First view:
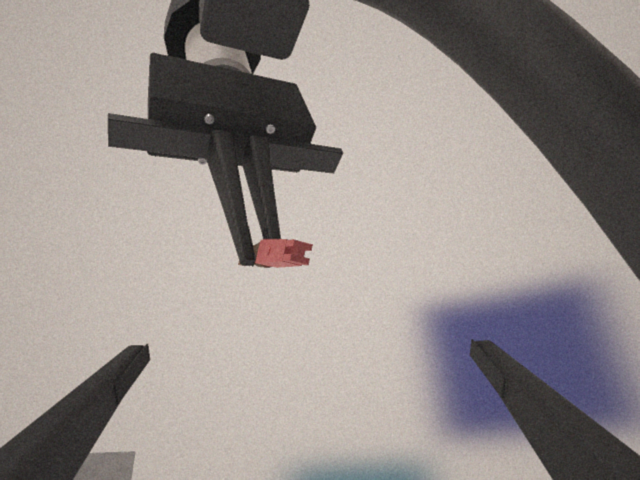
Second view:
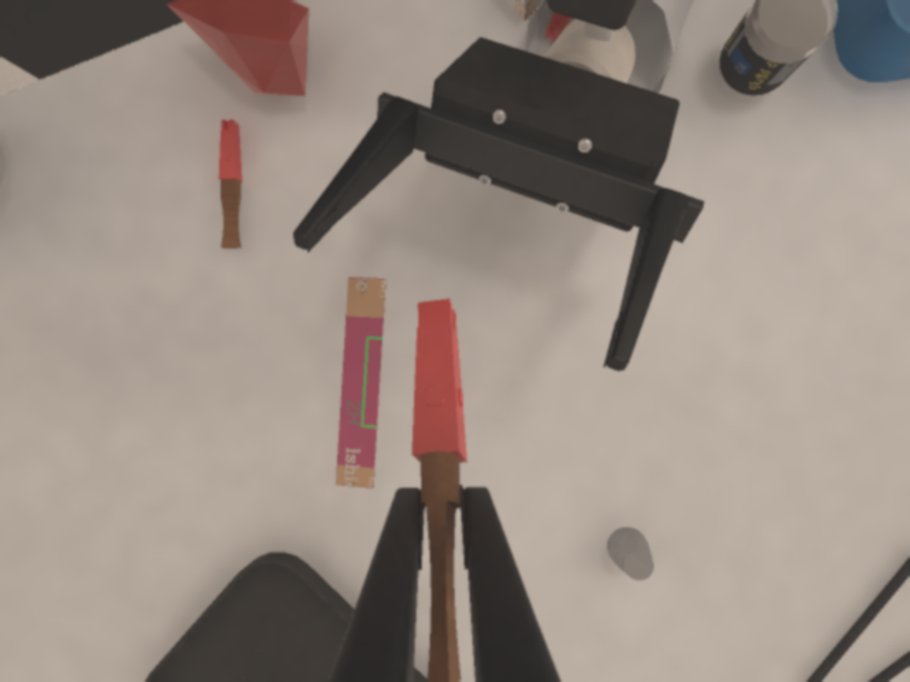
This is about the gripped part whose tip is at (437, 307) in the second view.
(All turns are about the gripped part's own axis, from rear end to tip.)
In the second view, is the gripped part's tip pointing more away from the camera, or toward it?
away
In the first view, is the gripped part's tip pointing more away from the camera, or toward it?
toward
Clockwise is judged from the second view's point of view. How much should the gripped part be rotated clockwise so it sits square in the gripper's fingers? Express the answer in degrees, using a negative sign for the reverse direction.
12
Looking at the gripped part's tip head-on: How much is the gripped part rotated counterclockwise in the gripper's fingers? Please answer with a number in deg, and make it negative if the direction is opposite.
-12
